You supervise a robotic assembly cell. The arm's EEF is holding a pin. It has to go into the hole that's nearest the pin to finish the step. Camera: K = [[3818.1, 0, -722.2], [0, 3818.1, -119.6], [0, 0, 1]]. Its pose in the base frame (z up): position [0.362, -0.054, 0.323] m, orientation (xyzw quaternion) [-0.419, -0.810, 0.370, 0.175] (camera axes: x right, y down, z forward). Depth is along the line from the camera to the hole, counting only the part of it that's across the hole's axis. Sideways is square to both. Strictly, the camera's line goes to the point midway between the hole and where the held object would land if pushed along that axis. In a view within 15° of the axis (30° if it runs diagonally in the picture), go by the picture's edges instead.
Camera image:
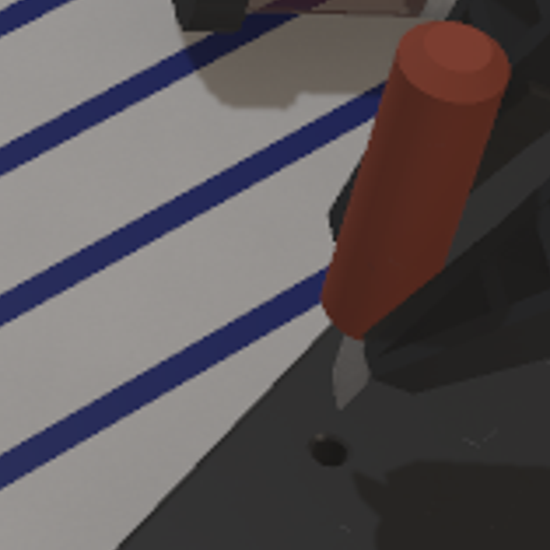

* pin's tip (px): (339, 407)
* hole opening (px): (329, 450)
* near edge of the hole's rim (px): (326, 463)
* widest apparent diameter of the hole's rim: 38 px
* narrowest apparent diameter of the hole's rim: 27 px
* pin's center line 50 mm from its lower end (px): (446, 81)
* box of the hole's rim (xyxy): [311, 436, 348, 464]
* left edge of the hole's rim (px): (311, 445)
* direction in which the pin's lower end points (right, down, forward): [0.00, 0.70, 0.72]
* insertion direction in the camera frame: [0.03, 0.75, 0.66]
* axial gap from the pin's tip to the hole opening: 6.6 mm
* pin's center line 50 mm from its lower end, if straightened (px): (424, 53)
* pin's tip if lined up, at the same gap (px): (339, 408)
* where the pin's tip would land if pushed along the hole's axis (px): (329, 449)
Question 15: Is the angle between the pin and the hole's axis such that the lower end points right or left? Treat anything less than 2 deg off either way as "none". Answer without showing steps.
left
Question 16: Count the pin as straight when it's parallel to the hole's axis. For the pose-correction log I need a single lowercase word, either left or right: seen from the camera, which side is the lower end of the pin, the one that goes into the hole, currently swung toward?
left
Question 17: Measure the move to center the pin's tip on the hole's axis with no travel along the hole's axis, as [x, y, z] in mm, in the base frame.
[0.1, 0.1, 0.0]
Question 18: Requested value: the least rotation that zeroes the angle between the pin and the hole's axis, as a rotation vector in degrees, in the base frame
[4, -2, 0]
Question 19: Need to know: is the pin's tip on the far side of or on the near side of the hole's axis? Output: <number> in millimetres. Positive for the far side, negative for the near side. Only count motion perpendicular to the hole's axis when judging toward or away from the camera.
0.1
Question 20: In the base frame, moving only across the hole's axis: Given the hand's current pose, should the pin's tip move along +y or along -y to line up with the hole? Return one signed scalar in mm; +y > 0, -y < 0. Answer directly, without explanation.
0.1
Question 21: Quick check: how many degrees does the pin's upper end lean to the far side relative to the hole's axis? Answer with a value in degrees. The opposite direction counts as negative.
-3.2
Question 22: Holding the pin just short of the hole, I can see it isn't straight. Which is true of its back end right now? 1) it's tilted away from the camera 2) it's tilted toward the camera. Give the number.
2
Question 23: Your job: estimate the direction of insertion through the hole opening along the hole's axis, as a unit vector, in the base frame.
[0.00, 0.00, -1.00]
